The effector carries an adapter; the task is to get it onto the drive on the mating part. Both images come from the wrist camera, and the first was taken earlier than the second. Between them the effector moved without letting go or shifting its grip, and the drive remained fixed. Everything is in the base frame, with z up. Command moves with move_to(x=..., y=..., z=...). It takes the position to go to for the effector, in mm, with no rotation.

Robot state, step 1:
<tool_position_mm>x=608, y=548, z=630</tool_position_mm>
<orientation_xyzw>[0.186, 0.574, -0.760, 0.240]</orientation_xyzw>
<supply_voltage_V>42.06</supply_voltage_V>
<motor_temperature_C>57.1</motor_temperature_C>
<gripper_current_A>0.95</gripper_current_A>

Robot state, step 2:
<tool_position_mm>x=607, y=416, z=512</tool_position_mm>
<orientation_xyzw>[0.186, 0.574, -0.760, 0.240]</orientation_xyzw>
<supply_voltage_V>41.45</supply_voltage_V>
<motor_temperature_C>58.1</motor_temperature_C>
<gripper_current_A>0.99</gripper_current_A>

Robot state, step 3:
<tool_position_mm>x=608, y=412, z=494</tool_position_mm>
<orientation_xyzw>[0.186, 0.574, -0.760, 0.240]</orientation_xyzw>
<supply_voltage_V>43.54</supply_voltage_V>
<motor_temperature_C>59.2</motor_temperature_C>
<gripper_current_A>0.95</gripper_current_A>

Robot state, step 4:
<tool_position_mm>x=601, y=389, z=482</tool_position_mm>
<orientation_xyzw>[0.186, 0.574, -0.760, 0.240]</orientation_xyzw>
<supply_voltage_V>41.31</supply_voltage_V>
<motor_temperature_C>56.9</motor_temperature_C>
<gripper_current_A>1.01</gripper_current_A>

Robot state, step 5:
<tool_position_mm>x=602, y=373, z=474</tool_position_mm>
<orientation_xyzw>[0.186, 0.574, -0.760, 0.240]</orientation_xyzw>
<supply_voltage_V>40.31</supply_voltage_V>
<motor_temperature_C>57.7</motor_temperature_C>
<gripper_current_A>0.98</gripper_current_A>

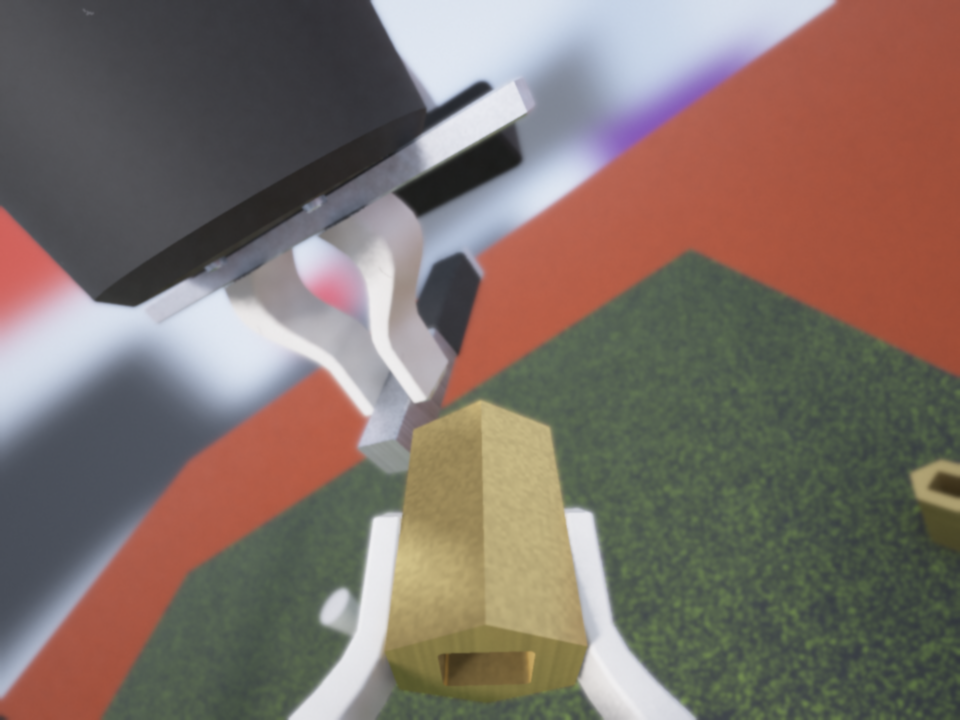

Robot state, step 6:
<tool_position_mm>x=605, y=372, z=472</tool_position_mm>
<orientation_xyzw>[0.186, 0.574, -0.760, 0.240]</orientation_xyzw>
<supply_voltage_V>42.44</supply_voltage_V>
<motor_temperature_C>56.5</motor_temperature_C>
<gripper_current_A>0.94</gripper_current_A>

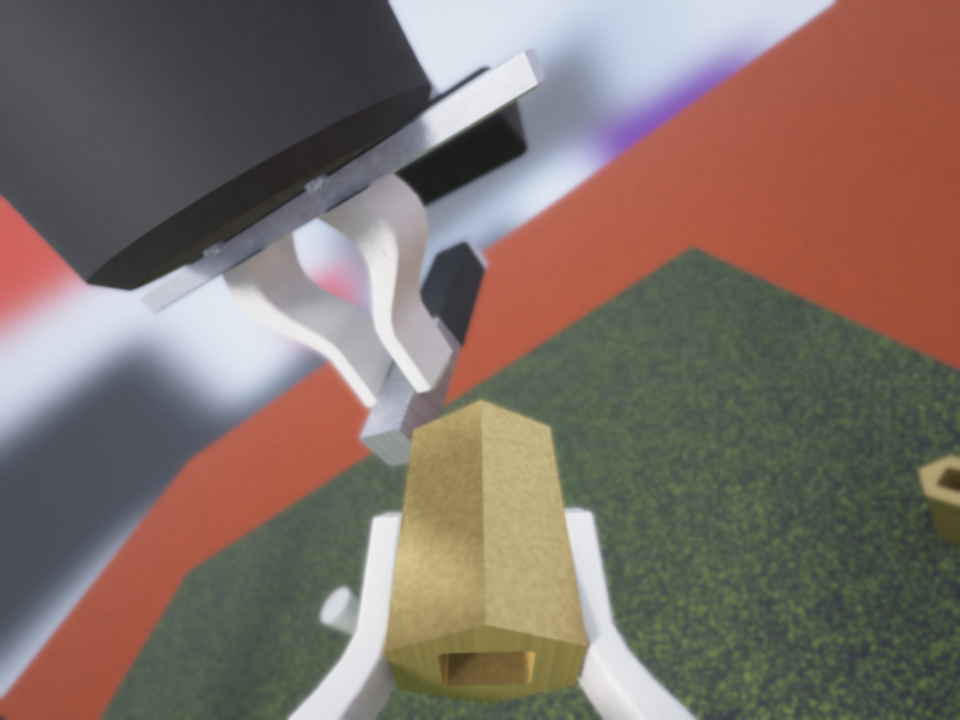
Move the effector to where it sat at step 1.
move_to(x=608, y=548, z=630)
